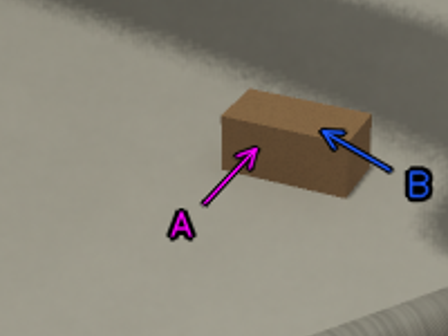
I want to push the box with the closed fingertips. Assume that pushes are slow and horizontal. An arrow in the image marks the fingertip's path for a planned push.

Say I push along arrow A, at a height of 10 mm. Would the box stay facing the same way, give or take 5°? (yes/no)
no
